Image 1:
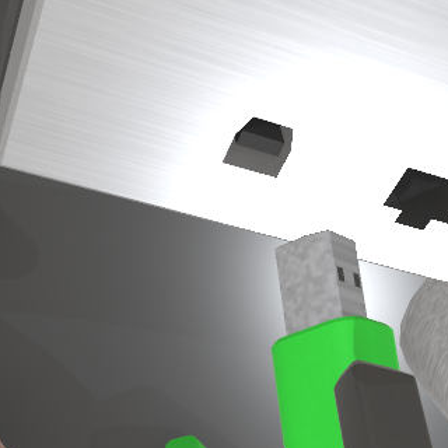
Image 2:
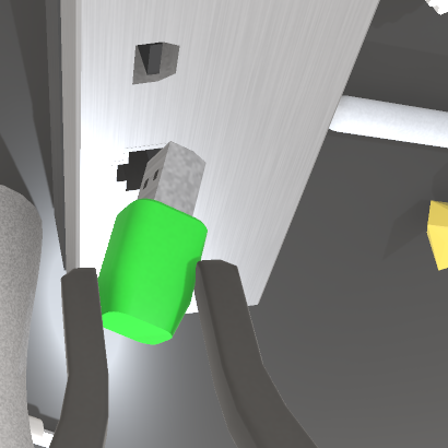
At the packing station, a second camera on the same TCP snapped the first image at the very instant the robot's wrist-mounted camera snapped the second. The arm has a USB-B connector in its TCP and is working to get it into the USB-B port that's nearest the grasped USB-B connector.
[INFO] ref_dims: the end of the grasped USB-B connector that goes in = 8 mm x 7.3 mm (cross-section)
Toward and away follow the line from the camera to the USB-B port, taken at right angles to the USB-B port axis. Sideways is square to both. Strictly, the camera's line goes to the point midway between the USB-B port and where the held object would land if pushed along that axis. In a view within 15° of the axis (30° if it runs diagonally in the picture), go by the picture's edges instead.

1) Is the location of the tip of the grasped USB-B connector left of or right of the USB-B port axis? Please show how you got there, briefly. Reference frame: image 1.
Tip at [317, 244], USB-B port at [261, 147]
Gap along the axis ≈ 19.3 mm
Pushed straight in, it lands at [292, 156]
Its miss has a component of 27.3 px right
Scale that way ≈ 7.44 px/mm
Offset = 27.3 / 7.44 = 3.7 mm
=> right
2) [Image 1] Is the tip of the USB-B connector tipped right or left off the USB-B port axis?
right
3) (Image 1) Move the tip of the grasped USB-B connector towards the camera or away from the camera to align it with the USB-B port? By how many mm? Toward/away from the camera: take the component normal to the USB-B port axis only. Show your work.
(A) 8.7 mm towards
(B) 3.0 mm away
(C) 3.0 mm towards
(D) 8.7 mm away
Image 1: tip at [317, 244], USB-B port at [261, 147]
Image 2: tip at [178, 159], USB-B port at [155, 62]
Let g be the gap along the axis, d the offset away from image 1's camera, and s the offset to the right in image 1
s ≈ 3.7 mm
In image 1 it looks 13.3 mm out along the axis: 0.56 g + 0.83 d - 0.02 s = 13.3
In image 2 it looks -1.7 mm across the axis (right is positive): -0.95 d + 0.32 s = -1.7
Solving: g = 19.4 mm, d = 3.0 mm
=> C
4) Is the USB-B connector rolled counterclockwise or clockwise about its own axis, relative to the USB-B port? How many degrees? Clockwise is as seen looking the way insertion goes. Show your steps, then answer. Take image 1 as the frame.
Across its tip, its midline runs from [293, 255] to [342, 233]
Matched to the USB-B port, that would run from [302, 256] to [333, 231]
So it's rolled about 23° clockwise
=> 23 degrees clockwise
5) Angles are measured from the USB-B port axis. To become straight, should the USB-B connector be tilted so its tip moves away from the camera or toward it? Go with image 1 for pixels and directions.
It should be tilted so its tip moves away from the camera.
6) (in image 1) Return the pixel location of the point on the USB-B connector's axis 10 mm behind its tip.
[328, 320]
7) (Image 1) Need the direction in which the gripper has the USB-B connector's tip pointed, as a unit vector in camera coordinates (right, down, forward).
[-0.09, -0.97, 0.23]
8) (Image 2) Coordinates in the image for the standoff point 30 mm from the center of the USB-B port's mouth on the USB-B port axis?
[199, 187]
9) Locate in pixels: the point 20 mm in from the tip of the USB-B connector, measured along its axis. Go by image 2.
[149, 265]
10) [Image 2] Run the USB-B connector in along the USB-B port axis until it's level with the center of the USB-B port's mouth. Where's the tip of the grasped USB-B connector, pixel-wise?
[152, 84]
